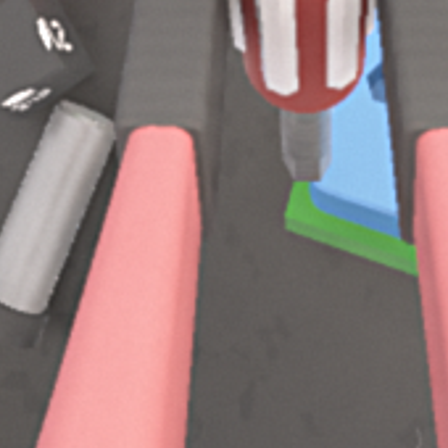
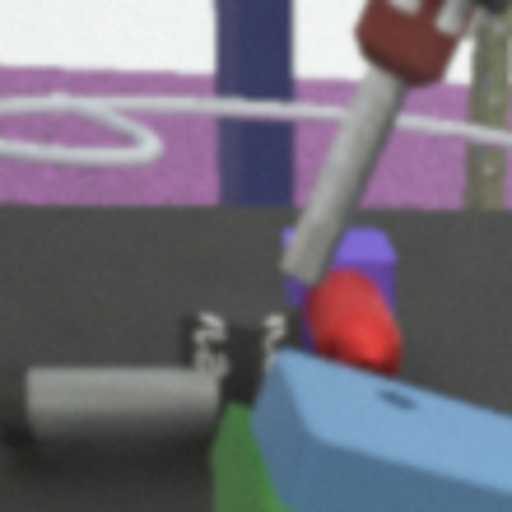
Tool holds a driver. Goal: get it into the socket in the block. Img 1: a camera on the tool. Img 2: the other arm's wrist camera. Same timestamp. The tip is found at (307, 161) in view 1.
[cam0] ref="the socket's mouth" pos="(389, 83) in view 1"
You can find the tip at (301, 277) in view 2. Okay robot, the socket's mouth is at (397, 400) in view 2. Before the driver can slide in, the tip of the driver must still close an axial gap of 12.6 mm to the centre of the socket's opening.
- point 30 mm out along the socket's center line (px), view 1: (398, 14)
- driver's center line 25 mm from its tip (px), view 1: (305, 95)
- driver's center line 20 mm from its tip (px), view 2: (350, 166)
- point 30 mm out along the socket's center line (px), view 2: (464, 237)
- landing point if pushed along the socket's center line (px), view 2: (275, 346)
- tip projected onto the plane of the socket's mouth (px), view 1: (308, 183)
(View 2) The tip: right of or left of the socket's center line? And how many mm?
22.1 mm left
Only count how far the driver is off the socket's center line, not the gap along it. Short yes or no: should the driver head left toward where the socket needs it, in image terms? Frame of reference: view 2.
No
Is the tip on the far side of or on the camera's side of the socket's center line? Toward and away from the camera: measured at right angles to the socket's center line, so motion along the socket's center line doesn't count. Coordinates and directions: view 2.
far side
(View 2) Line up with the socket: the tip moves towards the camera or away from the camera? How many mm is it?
2.4 mm towards
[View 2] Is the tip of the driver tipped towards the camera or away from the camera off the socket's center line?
towards
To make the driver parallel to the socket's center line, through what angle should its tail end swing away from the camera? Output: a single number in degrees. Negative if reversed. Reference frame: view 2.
-2
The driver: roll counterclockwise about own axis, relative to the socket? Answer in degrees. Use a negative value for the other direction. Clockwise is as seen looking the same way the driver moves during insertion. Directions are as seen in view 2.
17
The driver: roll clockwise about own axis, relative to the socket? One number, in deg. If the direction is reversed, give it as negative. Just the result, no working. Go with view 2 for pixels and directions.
-17
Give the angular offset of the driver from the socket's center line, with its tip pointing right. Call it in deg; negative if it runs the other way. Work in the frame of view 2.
-3
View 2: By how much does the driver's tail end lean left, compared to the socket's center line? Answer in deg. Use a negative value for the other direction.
-3
